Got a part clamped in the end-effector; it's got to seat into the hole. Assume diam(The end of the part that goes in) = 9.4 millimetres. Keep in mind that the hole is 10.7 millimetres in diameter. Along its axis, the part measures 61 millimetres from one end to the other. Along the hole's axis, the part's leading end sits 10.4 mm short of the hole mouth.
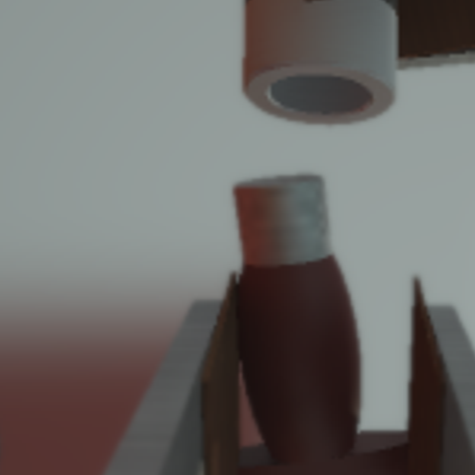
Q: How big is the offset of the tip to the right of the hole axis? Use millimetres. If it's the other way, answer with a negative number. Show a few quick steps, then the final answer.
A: Tip at [278, 180], hole at [320, 97]
Gap along the axis ≈ 10.4 mm
Pushed straight in, it lands at [279, 83]
Its miss has a component of 40.8 px to the left
Scale that way ≈ 9.66 px/mm
Offset = 40.8 / 9.66 = 4.2 mm
Final answer: -4.2
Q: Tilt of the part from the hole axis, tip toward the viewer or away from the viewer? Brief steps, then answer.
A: If it were straight, the part would be seen about 71° from end-on
It's seen about 96° from end-on
Its back end leans 96 - 71 = 25° away from the viewer, so its tip points toward the viewer
Final answer: Toward
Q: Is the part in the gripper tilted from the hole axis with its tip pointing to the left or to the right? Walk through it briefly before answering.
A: Tip at [278, 180]
30 mm back along its center line: [313, 453]
If it were straight, that would be at [273, 474]
The difference has a component of 39.2 px to the right
At about 9.73 px/mm, that's 39.2 / 9.73 = 4.0 mm
Its back end leans asin(4.0 / 30) = 8° that way, so its tip points to the left
Final answer: Left
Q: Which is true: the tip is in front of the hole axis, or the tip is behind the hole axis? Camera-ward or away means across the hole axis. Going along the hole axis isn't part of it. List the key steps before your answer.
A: Tip at [278, 180], hole at [320, 97]
Gap along the axis ≈ 10.4 mm
Pushed straight in, it lands at [279, 83]
Its miss has a component of 10.9 px toward the viewer
Scale that way ≈ 3.94 px/mm
Offset = 10.9 / 3.94 = 2.8 mm
Final answer: In front
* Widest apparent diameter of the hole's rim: 101 px
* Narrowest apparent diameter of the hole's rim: 41 px
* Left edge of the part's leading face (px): [234, 184]
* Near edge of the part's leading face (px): [280, 185]
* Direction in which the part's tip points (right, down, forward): [-0.07, -0.95, -0.30]
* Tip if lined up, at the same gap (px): [319, 190]
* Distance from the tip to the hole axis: 5.0 mm
